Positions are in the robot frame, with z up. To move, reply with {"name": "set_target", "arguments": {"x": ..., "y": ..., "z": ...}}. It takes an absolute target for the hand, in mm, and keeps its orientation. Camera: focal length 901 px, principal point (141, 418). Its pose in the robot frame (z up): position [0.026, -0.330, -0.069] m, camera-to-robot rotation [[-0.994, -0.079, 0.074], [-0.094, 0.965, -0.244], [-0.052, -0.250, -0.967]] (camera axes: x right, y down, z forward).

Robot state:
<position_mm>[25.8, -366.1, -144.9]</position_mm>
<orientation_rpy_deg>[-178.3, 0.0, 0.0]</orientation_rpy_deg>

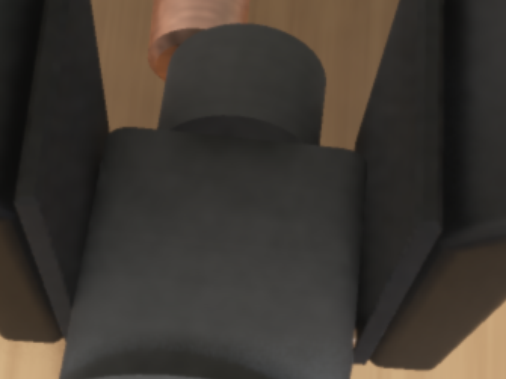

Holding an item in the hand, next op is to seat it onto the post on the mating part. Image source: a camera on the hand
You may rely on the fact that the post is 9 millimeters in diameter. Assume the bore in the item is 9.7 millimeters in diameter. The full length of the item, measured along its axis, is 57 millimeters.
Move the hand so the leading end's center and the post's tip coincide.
{"name": "set_target", "arguments": {"x": 30.5, "y": -366.9, "z": -144.8}}
